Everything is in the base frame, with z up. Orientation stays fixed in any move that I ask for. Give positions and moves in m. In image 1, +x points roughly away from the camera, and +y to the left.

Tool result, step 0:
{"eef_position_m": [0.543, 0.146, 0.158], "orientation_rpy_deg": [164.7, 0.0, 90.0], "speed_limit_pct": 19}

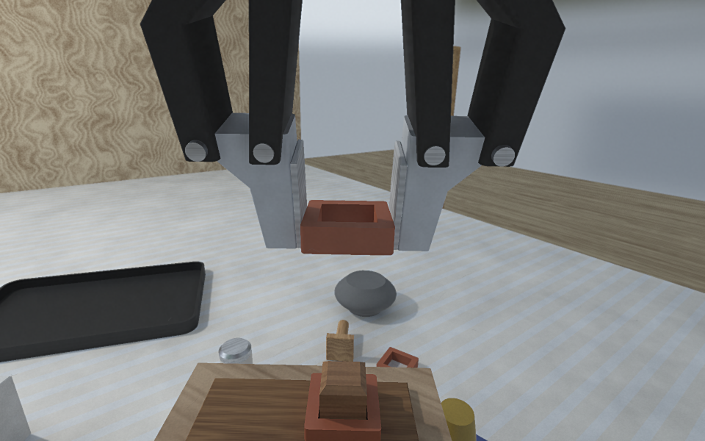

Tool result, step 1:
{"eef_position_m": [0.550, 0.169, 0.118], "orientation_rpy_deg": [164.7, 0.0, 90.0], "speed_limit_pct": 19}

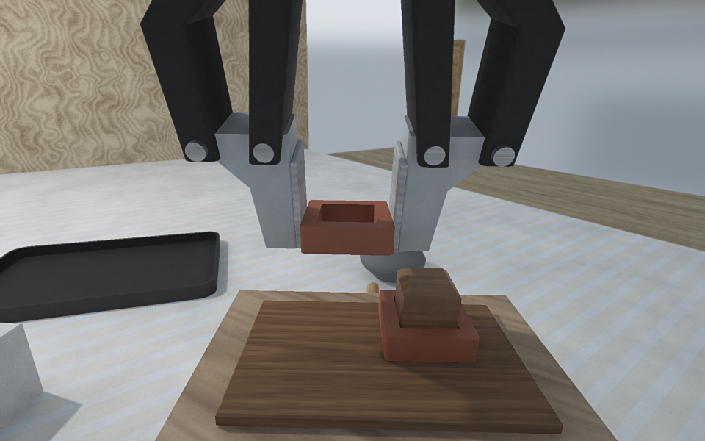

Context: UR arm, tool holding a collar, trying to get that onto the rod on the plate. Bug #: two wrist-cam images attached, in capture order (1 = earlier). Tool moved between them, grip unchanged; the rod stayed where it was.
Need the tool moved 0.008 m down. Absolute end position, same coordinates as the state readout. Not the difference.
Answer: [0.550, 0.169, 0.110]

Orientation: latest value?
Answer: [164.7, 0.0, 90.0]
